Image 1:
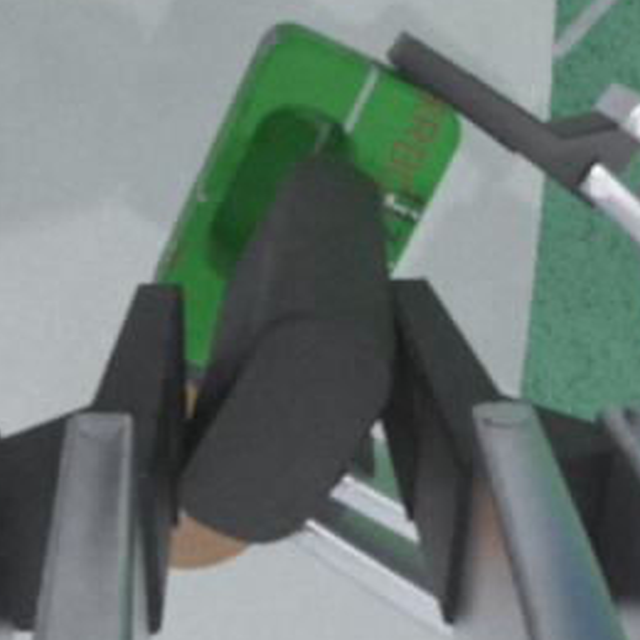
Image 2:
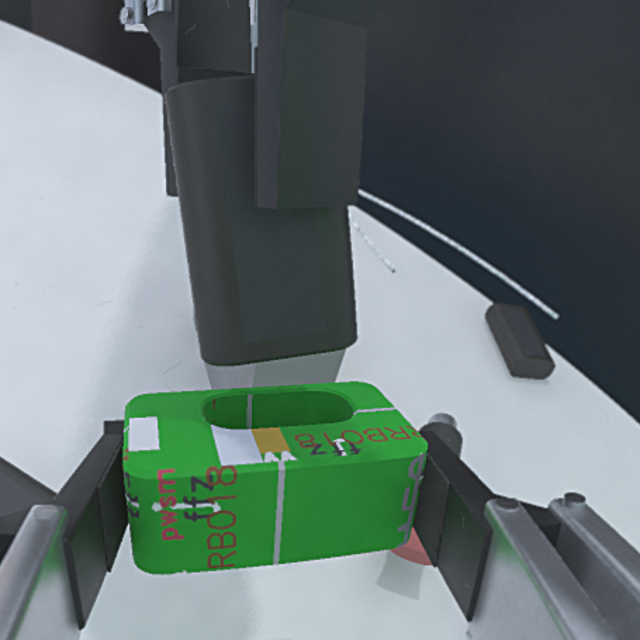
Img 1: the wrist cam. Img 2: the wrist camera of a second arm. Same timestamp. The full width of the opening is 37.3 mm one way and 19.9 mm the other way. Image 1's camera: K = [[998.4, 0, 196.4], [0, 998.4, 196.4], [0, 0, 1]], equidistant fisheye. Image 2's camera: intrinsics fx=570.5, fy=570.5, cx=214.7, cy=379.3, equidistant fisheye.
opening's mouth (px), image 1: [279, 202]
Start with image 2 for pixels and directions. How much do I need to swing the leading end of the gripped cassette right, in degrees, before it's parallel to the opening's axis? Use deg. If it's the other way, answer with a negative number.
-7
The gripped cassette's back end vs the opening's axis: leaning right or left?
left
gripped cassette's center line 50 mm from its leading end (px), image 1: [285, 399]
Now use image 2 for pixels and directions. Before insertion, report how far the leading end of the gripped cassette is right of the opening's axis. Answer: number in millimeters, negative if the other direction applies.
-1
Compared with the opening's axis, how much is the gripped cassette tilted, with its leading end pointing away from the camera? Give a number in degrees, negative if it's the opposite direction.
-2
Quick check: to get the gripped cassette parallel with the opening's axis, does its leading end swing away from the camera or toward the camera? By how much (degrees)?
away, 2°
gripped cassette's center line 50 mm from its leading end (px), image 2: [254, 124]
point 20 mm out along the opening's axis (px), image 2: [282, 329]
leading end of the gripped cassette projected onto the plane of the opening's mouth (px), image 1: [296, 219]
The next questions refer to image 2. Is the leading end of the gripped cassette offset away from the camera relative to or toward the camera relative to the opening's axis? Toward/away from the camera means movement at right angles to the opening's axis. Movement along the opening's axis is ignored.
toward
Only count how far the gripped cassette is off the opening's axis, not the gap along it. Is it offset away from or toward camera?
Toward
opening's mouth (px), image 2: [279, 406]
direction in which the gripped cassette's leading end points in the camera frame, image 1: [0.14, -0.35, 0.93]
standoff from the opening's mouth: 17 mm
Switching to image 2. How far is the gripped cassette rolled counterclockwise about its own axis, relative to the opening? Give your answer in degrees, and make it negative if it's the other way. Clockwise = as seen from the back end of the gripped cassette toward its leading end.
-2
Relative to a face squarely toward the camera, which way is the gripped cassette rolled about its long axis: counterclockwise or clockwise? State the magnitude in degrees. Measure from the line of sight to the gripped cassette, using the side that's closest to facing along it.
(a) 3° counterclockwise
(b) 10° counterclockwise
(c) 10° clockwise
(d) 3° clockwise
b
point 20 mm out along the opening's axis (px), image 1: [284, 235]
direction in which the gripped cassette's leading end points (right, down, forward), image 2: [0.13, 0.94, 0.33]
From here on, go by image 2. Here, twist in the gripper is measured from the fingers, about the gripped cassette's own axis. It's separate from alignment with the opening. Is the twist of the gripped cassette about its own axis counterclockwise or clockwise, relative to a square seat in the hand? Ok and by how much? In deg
clockwise, 27°
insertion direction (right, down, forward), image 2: [0.01, 0.92, 0.38]
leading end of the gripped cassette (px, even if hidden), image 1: [302, 248]
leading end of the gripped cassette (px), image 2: [279, 348]
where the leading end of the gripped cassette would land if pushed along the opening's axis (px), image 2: [276, 414]
